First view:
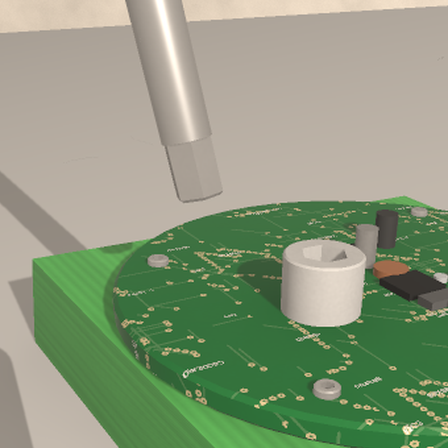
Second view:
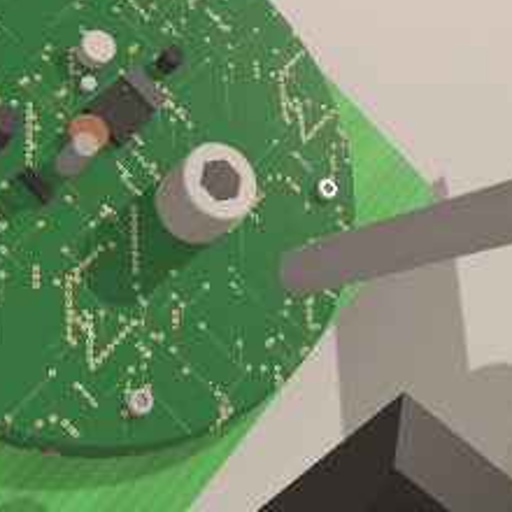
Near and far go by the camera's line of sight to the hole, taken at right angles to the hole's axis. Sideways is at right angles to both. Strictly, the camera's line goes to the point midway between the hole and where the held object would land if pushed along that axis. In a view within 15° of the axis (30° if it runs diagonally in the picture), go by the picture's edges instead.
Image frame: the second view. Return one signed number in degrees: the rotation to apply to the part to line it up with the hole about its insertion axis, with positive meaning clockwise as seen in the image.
11.8
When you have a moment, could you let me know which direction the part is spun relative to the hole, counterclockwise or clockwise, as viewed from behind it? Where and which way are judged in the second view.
Counterclockwise
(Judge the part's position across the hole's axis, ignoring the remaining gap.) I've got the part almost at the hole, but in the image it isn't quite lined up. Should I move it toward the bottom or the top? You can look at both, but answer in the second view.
top
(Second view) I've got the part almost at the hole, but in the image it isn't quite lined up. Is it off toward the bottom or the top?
bottom
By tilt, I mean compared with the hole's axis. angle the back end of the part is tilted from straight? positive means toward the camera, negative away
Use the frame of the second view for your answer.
+11.4°
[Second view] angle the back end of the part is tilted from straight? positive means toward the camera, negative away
+11.4°
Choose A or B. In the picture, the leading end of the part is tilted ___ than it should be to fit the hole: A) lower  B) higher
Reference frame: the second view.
B
